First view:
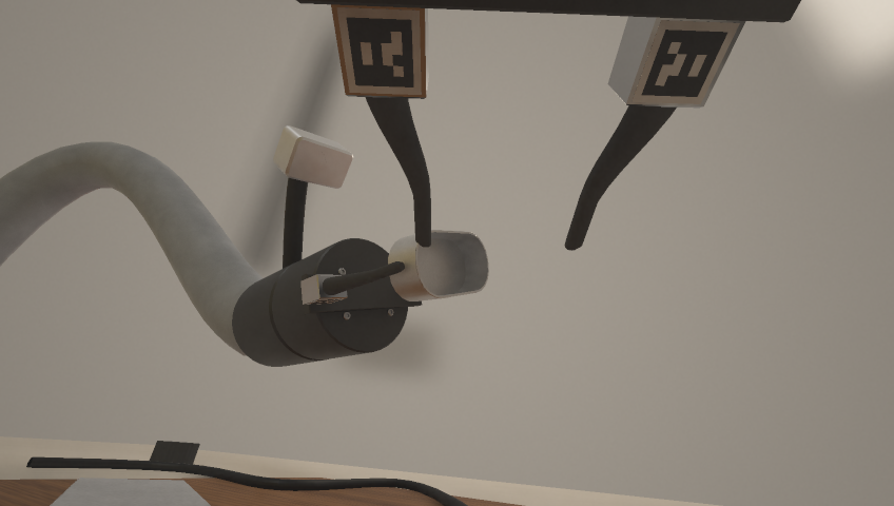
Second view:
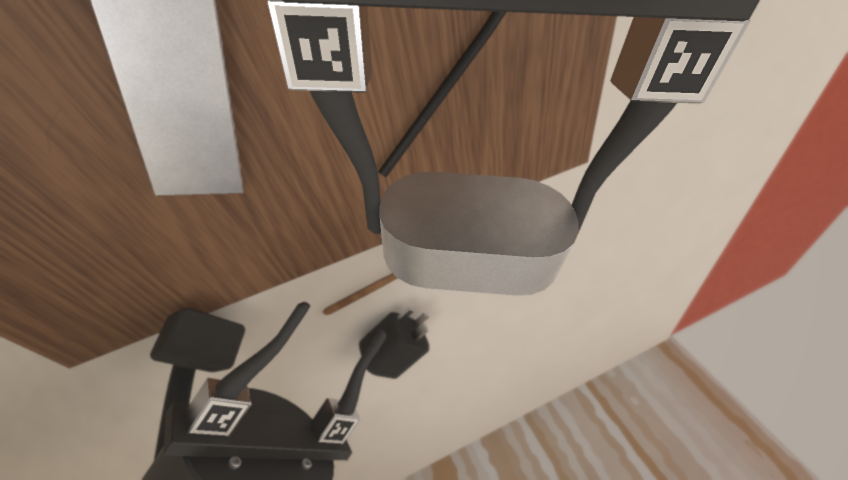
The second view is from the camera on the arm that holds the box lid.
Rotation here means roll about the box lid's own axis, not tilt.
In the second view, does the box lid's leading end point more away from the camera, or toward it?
away
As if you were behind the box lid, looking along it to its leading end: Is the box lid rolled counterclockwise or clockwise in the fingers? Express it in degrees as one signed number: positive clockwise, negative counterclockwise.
4
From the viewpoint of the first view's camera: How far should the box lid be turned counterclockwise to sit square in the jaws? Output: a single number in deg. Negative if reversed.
-4
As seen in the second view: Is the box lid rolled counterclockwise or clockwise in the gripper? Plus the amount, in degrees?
clockwise, 4 degrees
